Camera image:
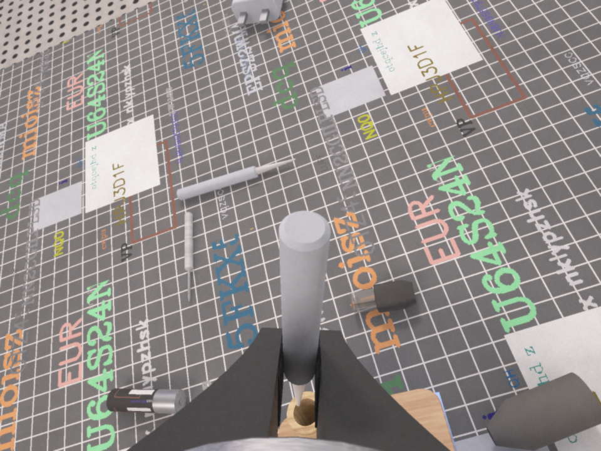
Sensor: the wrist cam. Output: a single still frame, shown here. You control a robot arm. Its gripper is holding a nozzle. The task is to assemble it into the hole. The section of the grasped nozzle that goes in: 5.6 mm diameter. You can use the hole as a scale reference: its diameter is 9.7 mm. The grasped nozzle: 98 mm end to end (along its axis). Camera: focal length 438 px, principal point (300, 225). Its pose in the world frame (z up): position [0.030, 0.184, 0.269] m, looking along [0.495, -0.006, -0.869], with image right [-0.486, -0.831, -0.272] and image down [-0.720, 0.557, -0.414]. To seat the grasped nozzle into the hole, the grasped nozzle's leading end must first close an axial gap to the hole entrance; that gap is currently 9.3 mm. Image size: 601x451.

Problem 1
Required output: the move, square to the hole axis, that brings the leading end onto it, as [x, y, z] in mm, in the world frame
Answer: [0.3, -0.1, -0.1]

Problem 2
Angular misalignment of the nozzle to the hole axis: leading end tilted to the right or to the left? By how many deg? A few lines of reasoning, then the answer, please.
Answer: Leading end at (298, 404)
50 mm back along its center line: (300, 344)
If it were straight, that would be at (239, 343)
The difference has a component of 57.9 px to the right
At about 3.62 px/mm, that's 57.9 / 3.62 = 16.0 mm
Its tail end leans asin(16.0 / 50) = 19° that way, so its leading end points to the left
So: 19 degrees left

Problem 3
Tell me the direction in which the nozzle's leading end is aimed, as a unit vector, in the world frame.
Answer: [-0.06, 0.36, -0.93]
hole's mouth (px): (306, 412)
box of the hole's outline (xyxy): [293, 398, 318, 426]
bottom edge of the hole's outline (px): (306, 426)
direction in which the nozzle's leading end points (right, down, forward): [-0.02, 0.63, 0.78]
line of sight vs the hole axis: 24 degrees
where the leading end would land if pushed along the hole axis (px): (306, 412)
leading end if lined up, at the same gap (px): (298, 403)
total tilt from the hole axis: 19 degrees
